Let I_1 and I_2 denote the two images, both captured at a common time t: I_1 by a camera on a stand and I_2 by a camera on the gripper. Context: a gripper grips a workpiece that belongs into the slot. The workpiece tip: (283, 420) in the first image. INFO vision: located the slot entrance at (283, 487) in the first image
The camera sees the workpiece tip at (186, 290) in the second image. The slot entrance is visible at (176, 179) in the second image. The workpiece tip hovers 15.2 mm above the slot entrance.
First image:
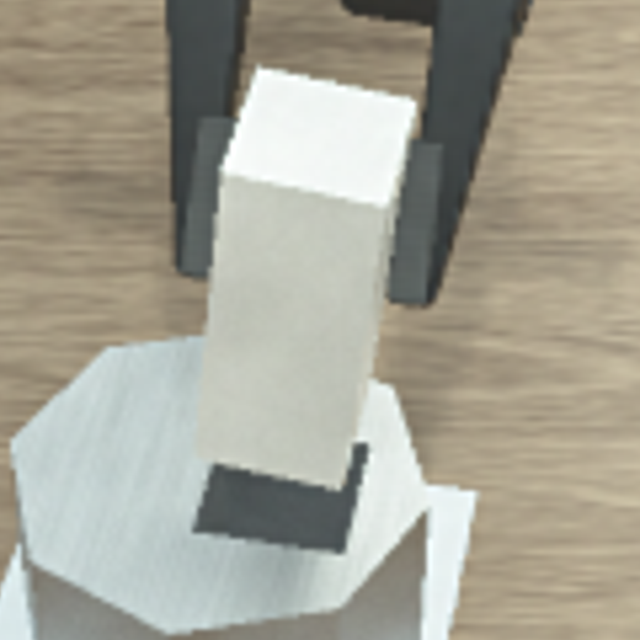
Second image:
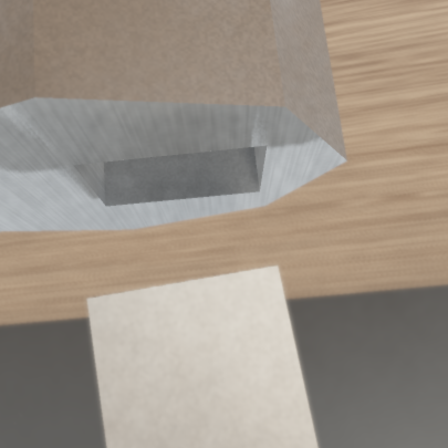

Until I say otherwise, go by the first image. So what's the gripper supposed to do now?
Swing the workpiece's back end 5 deg to the left, pivoting on its tip. Then guide it straight in.
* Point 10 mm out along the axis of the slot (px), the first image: (283, 443)
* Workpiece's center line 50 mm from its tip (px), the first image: (315, 179)
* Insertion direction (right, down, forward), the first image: [-0.03, 0.72, 0.70]
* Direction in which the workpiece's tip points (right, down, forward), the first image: [-0.11, 0.69, 0.72]
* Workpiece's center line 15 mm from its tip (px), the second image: (207, 409)
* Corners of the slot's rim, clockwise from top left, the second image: (73, 165), (267, 145), (259, 191), (106, 206)
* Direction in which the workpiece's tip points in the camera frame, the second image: [-0.16, -0.94, 0.32]
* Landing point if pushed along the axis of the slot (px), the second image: (176, 180)
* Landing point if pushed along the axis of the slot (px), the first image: (282, 488)
